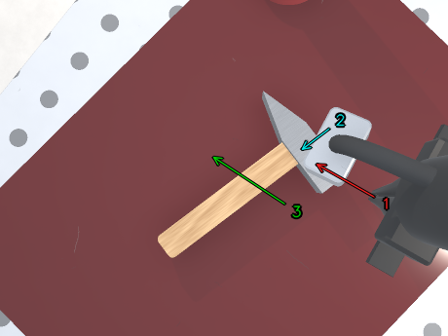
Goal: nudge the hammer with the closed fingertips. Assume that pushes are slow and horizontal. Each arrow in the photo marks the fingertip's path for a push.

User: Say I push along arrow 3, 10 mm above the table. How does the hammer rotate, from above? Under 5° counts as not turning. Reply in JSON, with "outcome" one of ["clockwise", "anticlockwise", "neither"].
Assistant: {"outcome": "clockwise"}
